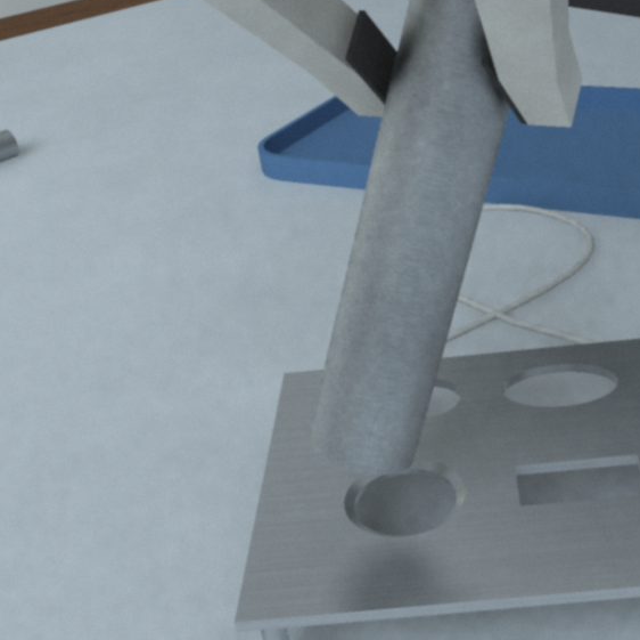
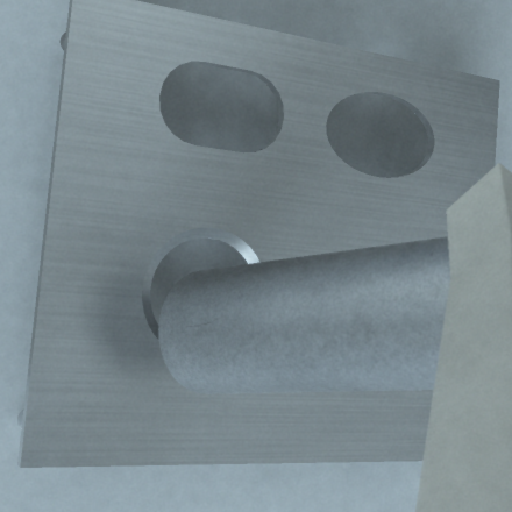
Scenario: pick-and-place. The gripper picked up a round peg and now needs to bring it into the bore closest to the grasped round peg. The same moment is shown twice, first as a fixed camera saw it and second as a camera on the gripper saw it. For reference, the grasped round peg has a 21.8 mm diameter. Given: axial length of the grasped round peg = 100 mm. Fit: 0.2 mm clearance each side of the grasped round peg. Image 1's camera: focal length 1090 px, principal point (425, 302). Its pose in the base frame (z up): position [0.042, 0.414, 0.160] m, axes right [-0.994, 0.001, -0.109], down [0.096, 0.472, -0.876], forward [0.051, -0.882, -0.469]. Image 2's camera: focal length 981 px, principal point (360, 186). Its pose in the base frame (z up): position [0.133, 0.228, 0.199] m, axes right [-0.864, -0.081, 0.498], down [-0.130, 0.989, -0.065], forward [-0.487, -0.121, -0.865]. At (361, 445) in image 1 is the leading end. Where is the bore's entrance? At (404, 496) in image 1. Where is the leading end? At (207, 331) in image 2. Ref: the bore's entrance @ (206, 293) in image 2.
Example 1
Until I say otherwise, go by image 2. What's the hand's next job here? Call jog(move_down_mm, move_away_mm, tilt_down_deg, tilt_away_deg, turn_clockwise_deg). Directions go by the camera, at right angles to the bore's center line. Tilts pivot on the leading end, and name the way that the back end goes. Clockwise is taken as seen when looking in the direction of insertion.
jog(-7.0, 6.0, 8, -20, 0)
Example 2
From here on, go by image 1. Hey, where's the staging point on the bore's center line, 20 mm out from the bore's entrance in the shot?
(393, 418)
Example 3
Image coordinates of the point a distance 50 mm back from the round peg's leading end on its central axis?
(420, 211)
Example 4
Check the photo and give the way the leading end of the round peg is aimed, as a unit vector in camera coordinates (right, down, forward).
[-0.24, 0.91, 0.34]
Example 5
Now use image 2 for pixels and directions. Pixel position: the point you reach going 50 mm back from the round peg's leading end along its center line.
(437, 313)
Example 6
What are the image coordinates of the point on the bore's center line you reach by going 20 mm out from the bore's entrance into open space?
(246, 296)
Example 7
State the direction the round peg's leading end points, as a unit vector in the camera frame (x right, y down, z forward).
[-0.77, 0.15, 0.62]
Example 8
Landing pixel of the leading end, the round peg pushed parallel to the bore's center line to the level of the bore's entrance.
(172, 325)
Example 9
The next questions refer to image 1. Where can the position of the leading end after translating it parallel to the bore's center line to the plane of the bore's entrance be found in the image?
(373, 518)
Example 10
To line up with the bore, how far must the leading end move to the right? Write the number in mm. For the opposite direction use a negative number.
7.2
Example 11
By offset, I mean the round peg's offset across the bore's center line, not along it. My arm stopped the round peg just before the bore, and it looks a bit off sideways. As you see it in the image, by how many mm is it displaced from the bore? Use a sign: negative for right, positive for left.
+7.2 mm
